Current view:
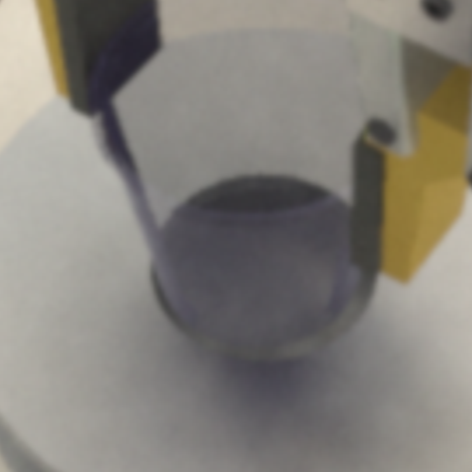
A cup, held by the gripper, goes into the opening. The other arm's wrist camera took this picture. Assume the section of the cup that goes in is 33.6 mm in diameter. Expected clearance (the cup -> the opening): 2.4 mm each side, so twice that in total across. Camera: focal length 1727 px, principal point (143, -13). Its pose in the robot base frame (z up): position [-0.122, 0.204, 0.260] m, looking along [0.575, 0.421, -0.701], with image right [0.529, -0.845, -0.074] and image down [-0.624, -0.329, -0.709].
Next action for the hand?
It's lined up and straight, so guide it straight in.
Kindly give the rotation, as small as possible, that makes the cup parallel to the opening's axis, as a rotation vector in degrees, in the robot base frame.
[0, 0, 0]
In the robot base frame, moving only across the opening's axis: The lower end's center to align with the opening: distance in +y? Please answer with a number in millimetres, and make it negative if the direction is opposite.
-0.1
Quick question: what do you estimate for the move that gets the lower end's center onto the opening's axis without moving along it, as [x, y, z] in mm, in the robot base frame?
[1.2, -0.1, 0.0]
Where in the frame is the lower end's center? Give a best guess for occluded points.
(259, 262)
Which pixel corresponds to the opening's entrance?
(263, 262)
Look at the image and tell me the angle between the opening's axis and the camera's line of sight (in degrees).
36.2
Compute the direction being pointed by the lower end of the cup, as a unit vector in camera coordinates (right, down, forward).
[0.07, 0.70, 0.71]
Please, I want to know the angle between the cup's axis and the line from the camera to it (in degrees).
35.8
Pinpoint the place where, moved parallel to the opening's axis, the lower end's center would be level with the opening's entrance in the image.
(259, 267)
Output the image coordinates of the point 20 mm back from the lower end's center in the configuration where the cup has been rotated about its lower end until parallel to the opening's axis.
(255, 187)
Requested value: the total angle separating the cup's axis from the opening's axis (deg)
0.4
